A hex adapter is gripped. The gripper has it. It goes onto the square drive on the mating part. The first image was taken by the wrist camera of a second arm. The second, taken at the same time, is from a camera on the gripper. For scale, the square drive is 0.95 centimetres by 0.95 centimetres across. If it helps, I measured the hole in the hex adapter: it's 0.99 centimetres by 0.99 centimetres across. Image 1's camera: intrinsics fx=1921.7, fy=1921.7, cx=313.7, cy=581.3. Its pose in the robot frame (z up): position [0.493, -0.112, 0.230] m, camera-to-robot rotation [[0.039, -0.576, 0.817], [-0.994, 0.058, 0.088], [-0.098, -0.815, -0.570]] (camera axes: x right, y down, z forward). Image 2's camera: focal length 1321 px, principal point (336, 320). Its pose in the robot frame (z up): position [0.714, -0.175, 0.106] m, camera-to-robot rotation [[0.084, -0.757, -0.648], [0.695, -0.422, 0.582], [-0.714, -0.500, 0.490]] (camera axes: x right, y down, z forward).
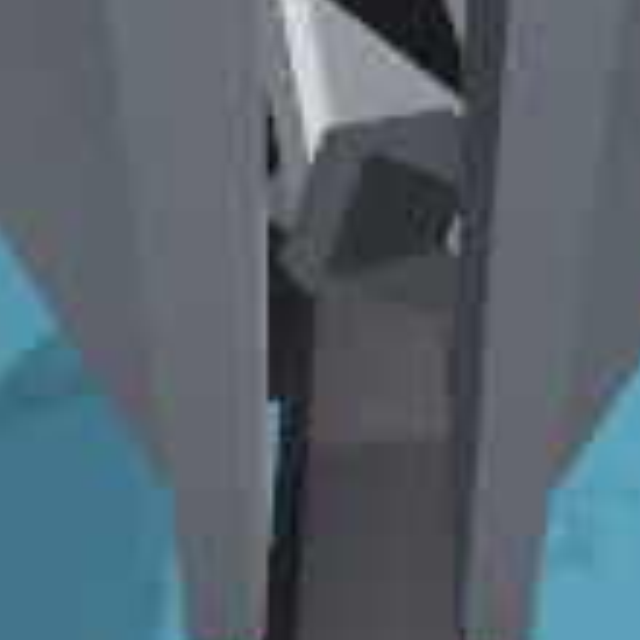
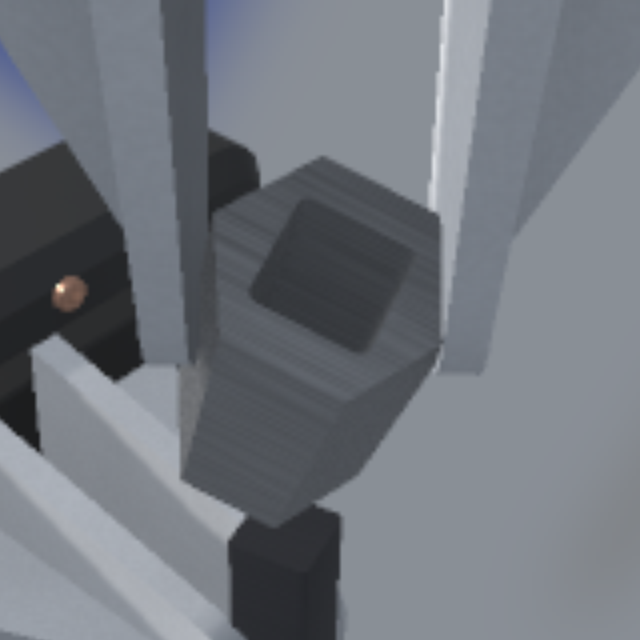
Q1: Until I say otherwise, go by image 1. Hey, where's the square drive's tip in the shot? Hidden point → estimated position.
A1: (364, 366)
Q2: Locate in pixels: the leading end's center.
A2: (407, 239)
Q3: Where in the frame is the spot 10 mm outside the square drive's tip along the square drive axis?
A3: (366, 287)
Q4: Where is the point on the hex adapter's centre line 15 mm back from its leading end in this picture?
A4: (456, 229)
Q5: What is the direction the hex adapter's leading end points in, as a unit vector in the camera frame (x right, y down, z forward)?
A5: [-0.31, 0.22, -0.93]
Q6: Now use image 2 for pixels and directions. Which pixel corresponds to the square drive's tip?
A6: (285, 529)
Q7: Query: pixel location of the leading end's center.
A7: (267, 430)
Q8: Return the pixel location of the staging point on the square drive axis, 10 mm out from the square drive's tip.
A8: (286, 462)
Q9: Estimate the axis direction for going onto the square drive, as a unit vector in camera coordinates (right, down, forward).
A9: [-0.03, 0.79, 0.61]
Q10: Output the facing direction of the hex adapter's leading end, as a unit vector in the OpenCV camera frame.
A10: [-0.18, 0.39, 0.90]
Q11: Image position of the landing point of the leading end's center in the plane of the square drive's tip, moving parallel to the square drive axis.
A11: (266, 543)
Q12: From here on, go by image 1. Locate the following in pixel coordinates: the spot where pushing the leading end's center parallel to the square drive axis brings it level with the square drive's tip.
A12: (408, 363)
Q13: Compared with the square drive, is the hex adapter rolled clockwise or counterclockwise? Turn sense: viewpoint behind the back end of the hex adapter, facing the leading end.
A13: counterclockwise
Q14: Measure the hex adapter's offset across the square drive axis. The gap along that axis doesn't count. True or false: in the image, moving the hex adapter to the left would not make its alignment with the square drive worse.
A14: True
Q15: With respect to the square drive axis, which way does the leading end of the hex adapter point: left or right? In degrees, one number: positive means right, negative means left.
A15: -15.7
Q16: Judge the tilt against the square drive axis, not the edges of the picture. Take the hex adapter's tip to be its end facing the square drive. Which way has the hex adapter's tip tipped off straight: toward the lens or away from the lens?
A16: Toward the lens, by 25.9°.
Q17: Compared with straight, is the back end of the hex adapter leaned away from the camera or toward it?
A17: Away from the camera
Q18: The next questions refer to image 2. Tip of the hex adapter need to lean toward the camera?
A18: Yes
